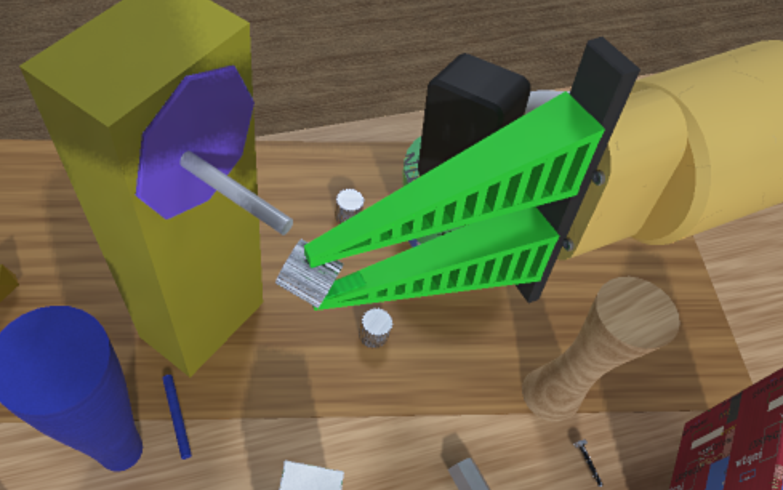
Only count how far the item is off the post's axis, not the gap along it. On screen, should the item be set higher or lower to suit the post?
higher
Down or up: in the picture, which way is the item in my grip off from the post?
down
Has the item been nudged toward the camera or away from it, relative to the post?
Away from it
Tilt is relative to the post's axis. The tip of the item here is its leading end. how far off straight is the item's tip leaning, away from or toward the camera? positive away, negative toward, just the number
-16°
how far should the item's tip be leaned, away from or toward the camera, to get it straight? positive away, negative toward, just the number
+16°
